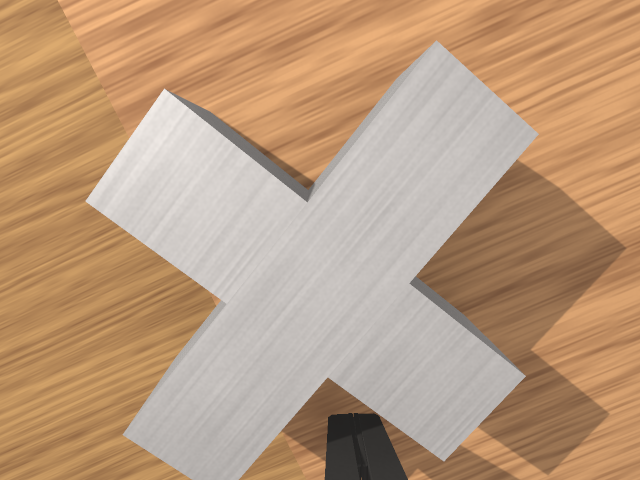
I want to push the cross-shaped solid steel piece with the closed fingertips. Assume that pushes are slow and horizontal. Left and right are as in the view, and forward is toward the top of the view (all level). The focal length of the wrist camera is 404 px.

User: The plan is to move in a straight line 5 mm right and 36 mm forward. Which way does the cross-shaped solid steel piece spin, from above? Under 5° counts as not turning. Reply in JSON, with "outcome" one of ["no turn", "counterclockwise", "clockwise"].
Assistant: {"outcome": "counterclockwise"}
